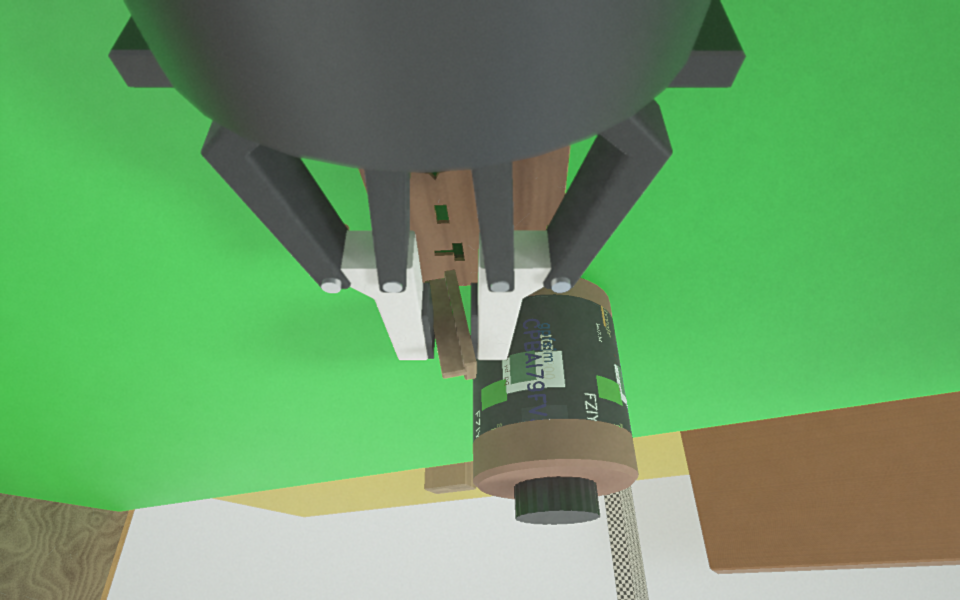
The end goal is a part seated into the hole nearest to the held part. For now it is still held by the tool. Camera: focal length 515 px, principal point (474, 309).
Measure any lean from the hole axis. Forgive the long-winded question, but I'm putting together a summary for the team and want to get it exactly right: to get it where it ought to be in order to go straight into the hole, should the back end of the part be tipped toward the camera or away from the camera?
Away

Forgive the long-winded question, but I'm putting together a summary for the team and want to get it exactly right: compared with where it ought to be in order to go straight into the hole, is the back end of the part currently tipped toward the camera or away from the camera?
Toward

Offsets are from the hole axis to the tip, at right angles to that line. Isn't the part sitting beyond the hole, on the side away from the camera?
No

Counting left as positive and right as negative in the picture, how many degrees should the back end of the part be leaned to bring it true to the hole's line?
11°

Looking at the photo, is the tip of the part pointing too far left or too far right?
It's pointing too far left.

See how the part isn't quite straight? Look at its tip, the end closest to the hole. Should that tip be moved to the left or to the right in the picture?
Right

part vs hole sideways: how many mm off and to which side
2.8 mm, left

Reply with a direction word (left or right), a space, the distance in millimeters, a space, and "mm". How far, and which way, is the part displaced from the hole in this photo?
left 2.8 mm

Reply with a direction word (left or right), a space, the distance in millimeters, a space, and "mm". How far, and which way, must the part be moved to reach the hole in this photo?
right 2.8 mm
